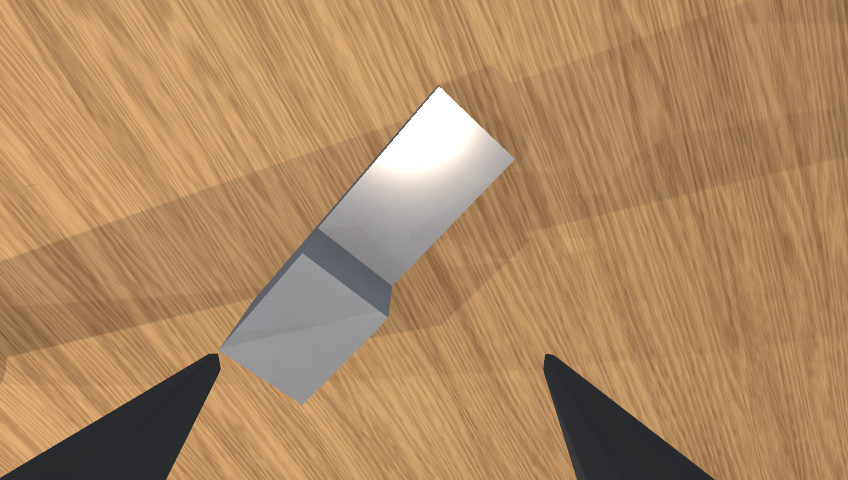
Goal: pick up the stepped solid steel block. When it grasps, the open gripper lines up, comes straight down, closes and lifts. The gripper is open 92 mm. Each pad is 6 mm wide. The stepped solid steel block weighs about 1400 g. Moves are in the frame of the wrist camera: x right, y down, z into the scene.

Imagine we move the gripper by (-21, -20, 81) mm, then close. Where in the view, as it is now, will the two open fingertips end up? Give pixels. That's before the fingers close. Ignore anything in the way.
(252, 271) and (452, 272)

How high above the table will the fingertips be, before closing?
19 mm

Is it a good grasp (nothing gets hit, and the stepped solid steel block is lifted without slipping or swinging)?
No.

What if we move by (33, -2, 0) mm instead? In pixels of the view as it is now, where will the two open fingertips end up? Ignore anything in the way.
(334, 354) and (658, 355)

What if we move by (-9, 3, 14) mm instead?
(210, 360) and (503, 360)
